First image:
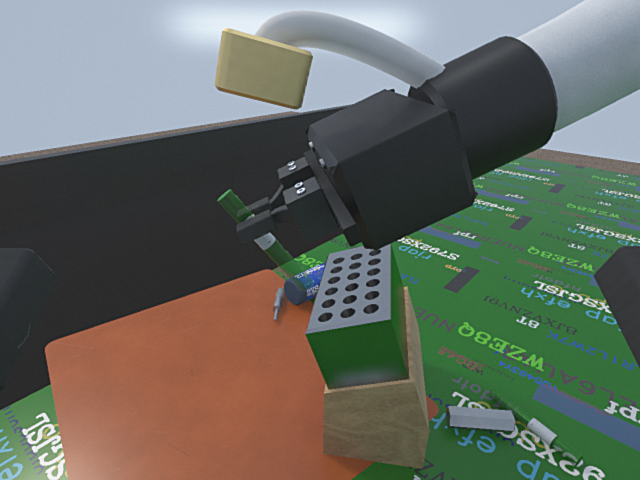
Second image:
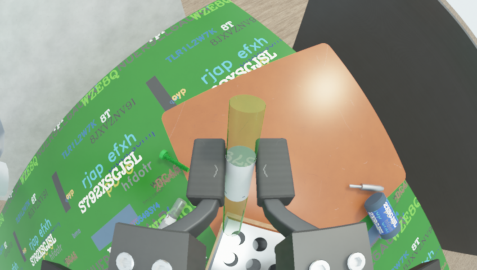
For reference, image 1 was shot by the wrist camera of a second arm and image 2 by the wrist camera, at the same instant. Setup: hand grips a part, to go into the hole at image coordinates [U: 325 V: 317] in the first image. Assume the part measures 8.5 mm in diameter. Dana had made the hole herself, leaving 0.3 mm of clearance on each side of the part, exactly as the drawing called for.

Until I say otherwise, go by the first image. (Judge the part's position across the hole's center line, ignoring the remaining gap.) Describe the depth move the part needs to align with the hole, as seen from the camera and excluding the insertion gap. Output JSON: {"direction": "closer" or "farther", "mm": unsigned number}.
{"direction": "farther", "mm": 5}

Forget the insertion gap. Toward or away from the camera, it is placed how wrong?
Too much toward the camera

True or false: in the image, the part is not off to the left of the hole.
False

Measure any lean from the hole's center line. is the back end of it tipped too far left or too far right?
left

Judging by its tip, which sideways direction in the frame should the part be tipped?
Left

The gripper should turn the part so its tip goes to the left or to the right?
So the tip goes to the left.
